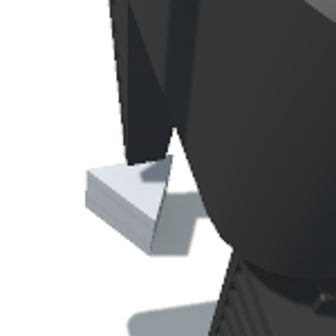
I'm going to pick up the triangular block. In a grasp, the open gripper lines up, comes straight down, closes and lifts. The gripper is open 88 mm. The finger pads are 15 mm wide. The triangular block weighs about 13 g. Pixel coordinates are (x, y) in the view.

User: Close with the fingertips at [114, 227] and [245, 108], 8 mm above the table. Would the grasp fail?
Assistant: No.
